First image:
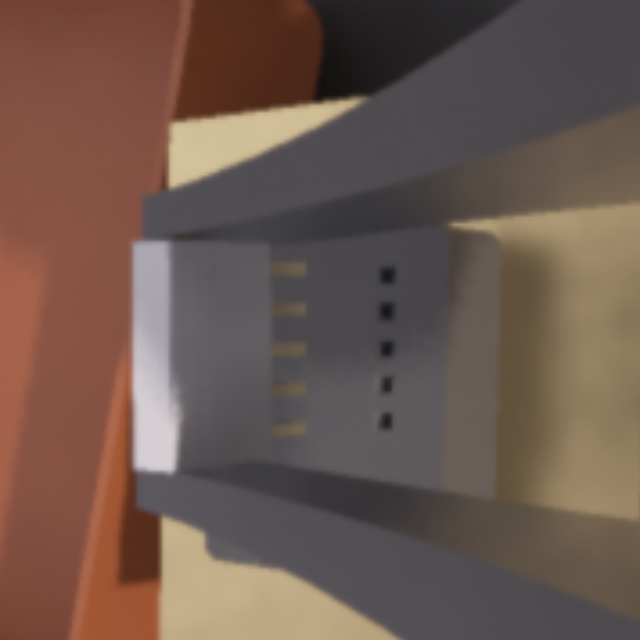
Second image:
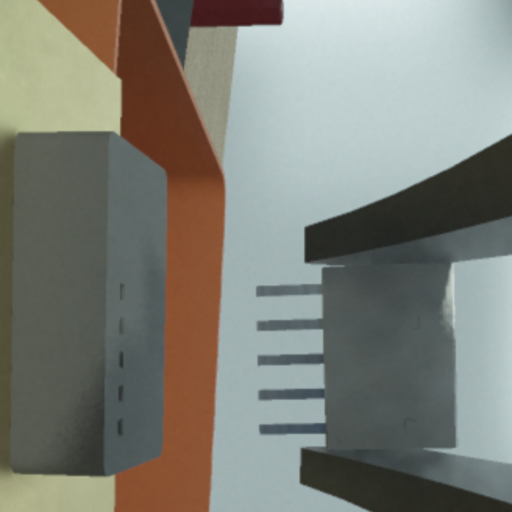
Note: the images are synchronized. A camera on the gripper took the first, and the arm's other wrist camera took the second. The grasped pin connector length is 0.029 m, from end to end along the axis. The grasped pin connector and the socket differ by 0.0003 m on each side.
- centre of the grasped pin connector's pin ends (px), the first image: (300, 348)
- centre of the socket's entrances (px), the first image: (385, 348)
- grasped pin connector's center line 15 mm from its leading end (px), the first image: (226, 352)
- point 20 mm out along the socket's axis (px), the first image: (299, 345)
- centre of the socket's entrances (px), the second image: (121, 360)
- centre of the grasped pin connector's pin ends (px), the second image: (258, 360)
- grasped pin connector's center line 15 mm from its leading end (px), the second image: (360, 357)
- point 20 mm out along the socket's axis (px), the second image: (252, 362)
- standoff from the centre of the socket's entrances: 20.9 mm
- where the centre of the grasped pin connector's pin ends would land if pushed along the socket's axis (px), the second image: (119, 357)
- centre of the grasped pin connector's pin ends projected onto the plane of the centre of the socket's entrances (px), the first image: (390, 350)
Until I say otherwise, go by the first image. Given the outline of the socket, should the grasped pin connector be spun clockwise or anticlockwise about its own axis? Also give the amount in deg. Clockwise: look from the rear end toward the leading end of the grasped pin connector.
0°
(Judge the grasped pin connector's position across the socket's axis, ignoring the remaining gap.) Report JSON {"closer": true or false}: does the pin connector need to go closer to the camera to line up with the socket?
{"closer": false}
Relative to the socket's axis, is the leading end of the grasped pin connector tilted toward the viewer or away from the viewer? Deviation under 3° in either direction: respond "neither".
neither
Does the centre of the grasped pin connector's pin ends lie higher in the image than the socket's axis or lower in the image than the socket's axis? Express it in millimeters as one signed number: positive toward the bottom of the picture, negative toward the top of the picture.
0.3
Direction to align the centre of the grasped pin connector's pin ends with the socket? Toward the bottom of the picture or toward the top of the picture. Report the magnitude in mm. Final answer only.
0.3 mm up
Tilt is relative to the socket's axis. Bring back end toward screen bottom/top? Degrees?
Toward screen top, 3°
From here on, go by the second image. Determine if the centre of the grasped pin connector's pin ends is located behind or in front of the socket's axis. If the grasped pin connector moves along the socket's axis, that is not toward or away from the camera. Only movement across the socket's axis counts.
in front
